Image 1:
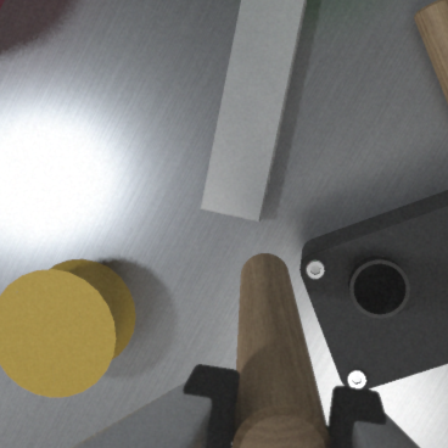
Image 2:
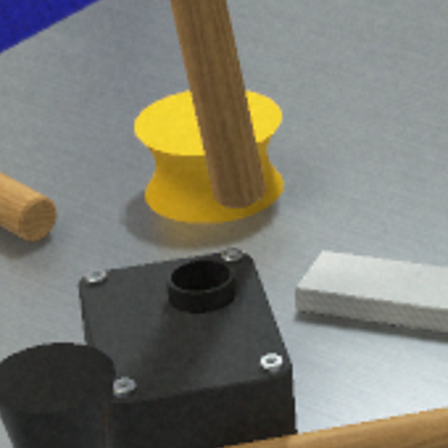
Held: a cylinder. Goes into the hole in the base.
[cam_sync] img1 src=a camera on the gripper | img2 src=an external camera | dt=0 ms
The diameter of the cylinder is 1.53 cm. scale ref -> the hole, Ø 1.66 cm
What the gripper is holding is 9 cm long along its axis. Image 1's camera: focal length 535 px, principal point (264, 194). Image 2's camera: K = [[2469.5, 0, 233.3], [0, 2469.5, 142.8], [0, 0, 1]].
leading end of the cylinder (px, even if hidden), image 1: (264, 275)
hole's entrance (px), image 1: (379, 289)
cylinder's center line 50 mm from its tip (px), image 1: (271, 343)
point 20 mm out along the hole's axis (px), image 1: (388, 306)
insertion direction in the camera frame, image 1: [0.09, -0.07, 0.99]
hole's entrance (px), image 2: (200, 275)
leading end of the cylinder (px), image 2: (240, 194)
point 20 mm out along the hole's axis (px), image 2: (194, 213)
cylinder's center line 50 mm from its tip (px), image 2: (208, 49)
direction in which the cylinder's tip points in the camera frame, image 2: [0.18, 0.82, 0.54]
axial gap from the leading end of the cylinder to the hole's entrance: 6 mm
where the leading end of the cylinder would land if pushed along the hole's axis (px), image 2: (242, 212)
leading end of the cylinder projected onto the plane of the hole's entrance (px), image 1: (266, 271)

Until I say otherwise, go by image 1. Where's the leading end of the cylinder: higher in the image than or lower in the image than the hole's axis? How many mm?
higher, 5 mm

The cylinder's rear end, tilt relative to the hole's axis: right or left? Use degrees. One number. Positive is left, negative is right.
-7

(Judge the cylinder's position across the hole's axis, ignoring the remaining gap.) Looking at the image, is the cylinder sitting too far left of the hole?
Yes

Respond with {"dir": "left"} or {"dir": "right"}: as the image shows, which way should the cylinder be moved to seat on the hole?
{"dir": "right"}

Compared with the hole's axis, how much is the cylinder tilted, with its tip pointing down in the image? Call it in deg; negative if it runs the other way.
-5

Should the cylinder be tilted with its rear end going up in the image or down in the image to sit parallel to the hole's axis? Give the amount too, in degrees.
up, 5°

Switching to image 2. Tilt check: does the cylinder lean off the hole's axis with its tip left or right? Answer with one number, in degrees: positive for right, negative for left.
6

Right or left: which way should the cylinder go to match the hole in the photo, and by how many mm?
Left, 13 mm

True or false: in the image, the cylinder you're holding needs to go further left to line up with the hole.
True
